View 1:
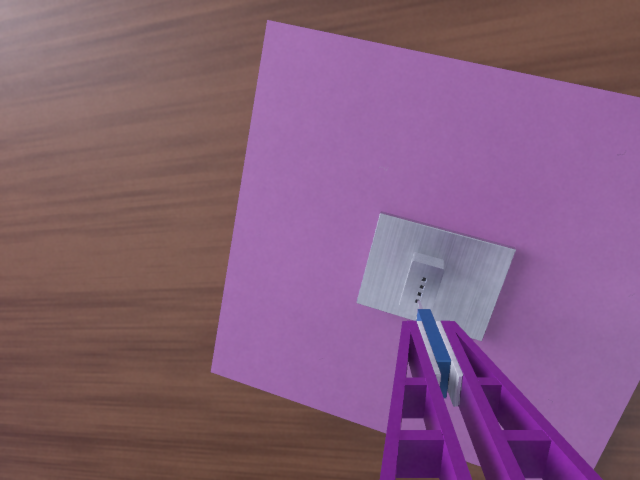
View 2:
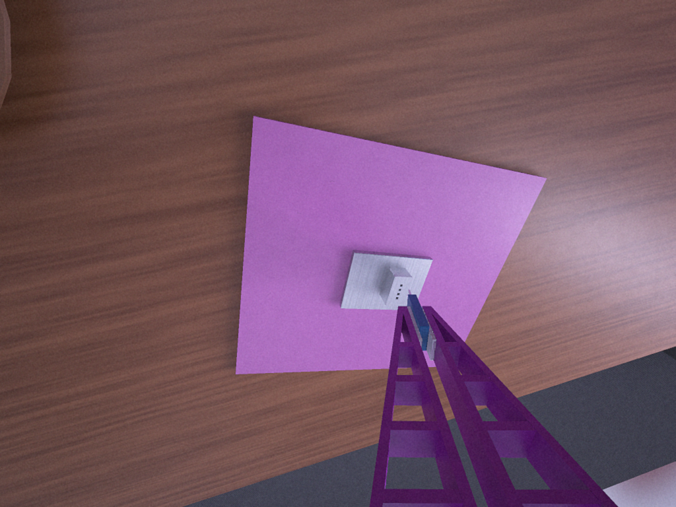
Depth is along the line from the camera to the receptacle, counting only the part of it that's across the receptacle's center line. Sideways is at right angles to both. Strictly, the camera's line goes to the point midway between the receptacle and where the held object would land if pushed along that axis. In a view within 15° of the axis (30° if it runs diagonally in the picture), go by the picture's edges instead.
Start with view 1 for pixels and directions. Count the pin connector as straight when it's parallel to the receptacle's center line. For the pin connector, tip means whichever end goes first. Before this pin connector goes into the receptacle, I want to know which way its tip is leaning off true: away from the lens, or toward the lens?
Toward the lens
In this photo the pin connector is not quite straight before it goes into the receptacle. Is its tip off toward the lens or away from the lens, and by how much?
Toward the lens, 5.9°
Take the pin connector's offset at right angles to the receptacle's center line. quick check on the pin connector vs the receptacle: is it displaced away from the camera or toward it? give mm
away from the camera, 3.4 mm
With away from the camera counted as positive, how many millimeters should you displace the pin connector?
-3.4 mm
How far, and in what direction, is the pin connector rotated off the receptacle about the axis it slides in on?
11.9 degrees counterclockwise
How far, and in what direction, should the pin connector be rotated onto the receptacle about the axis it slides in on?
11.9 degrees clockwise
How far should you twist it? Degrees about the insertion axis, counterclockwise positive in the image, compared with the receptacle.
-11.9
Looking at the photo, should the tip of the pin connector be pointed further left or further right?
It should be pointed further right.
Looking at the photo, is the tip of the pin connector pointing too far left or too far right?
It's pointing too far left.
